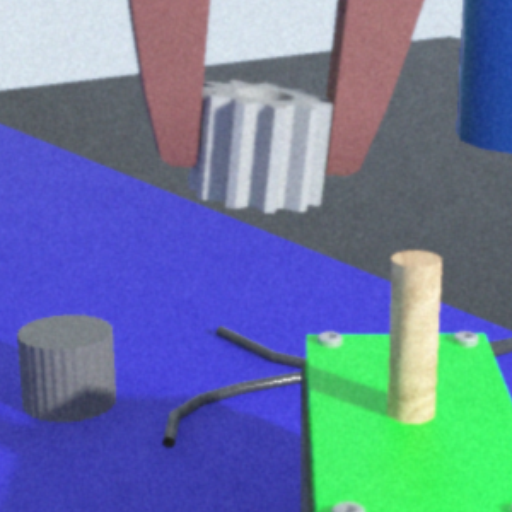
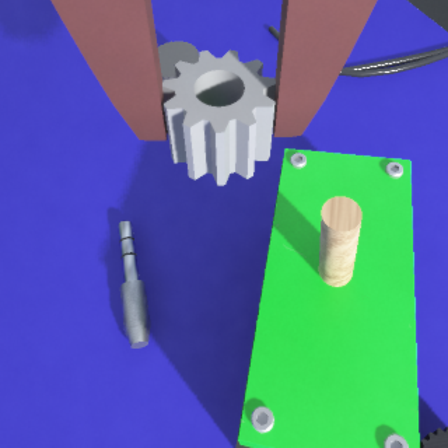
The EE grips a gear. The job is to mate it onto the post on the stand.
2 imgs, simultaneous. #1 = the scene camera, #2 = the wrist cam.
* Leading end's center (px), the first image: x=254, y=194
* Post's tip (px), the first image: x=416, y=258
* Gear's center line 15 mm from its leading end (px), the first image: x=262, y=121
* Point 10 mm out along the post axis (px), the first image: x=418, y=211
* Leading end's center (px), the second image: x=220, y=142
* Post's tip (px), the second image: x=341, y=213
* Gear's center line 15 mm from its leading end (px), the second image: x=219, y=103
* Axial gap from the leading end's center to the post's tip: 10.1 mm
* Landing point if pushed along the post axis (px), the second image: x=225, y=163
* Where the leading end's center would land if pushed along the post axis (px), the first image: x=255, y=240
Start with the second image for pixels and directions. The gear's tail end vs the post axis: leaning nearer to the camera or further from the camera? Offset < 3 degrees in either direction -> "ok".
ok
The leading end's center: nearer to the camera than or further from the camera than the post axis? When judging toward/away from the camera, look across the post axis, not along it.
Further
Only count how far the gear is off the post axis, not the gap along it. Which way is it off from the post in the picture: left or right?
Left
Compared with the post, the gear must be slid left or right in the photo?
Right
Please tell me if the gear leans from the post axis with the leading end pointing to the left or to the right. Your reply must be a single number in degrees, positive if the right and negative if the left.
-6
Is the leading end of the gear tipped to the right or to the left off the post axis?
Left
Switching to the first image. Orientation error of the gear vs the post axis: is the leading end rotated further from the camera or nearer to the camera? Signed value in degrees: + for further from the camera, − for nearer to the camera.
-2
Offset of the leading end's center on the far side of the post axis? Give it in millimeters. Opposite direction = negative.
9.7
